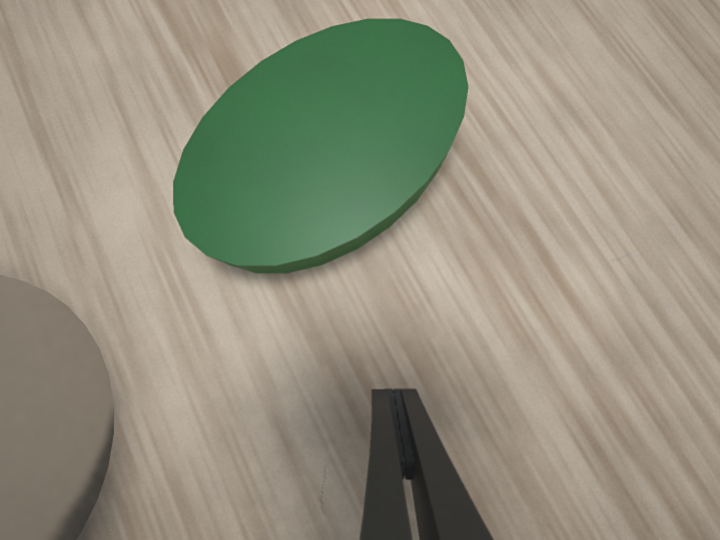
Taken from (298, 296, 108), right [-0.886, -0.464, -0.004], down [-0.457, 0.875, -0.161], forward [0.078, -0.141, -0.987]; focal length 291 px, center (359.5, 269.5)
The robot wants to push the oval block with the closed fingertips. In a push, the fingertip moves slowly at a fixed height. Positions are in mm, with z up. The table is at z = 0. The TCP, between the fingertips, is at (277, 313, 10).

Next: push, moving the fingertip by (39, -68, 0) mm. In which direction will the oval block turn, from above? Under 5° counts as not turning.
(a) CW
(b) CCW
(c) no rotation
b

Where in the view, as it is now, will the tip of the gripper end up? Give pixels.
(380, 165)

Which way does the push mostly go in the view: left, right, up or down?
up
